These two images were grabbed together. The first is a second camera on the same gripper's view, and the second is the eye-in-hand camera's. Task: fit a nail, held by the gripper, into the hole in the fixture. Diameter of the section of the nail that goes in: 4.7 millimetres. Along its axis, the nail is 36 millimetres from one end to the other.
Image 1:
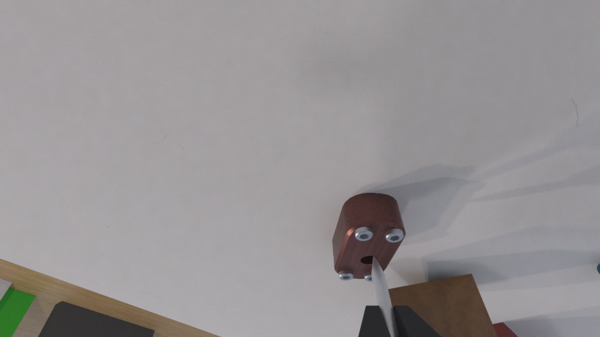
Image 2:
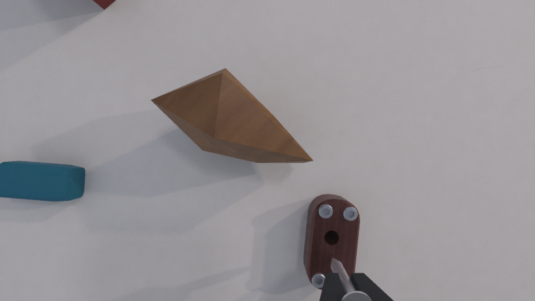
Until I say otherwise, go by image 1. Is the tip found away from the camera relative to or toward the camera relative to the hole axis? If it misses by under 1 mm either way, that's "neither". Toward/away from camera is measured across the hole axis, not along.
toward

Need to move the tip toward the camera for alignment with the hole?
no

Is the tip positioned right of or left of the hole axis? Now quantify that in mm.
right, 2 mm

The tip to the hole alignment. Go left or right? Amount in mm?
left, 2 mm

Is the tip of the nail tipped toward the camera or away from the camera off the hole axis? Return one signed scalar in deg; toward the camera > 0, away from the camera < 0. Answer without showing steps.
-1

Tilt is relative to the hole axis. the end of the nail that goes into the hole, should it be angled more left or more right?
right

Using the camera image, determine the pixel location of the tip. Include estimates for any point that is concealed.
[374, 257]

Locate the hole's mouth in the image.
[368, 260]

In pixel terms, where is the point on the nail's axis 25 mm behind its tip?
[389, 328]

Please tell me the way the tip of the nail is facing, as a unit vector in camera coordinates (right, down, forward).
[-0.02, -0.69, 0.72]

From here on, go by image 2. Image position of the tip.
[332, 258]

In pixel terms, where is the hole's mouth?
[331, 237]

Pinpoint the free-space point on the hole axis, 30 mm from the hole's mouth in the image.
[351, 267]

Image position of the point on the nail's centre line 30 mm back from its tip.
[351, 297]

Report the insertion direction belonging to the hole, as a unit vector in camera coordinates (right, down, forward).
[0.00, -0.02, 1.00]

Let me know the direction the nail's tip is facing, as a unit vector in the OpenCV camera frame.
[0.02, -0.05, 1.00]

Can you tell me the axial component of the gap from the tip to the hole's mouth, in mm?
3 mm

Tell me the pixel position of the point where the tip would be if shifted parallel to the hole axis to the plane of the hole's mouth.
[331, 255]

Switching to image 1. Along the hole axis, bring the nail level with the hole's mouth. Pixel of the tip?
[372, 249]

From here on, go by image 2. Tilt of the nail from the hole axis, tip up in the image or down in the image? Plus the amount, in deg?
up, 2°

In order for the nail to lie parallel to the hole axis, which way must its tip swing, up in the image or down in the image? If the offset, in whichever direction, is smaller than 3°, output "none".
none
